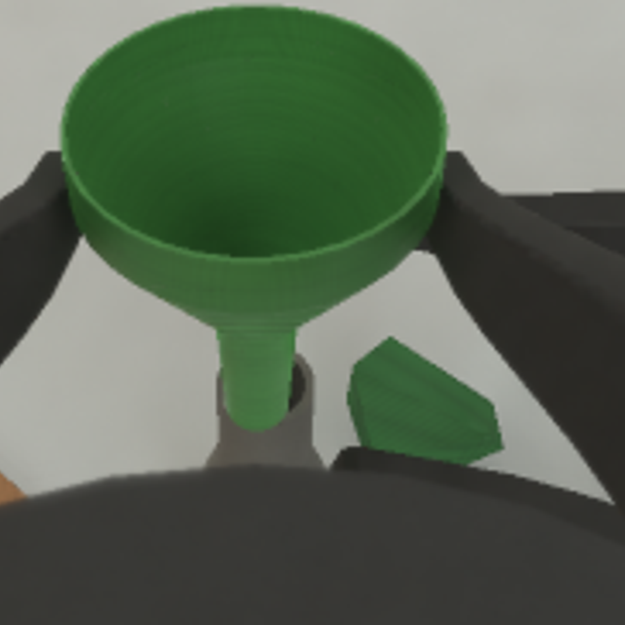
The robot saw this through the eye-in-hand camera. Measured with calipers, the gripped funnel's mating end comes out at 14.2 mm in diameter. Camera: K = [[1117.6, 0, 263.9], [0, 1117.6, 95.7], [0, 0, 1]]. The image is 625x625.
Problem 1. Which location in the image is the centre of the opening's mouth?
(265, 383)

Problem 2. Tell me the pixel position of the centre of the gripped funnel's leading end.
(257, 403)

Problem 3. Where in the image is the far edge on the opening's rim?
(265, 350)

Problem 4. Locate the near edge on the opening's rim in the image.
(265, 417)

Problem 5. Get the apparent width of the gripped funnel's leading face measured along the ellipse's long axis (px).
62

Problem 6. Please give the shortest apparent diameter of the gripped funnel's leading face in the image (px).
53

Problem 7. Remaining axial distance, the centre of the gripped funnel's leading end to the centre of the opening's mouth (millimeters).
12 mm

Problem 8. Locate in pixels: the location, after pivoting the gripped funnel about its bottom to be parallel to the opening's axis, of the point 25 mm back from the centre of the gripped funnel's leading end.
(257, 316)

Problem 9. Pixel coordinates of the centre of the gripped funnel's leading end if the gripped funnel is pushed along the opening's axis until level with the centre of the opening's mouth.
(257, 440)

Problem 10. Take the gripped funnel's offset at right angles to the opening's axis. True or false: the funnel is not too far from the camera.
True

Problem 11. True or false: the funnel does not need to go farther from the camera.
False

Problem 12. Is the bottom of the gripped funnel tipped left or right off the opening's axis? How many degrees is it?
0 deg
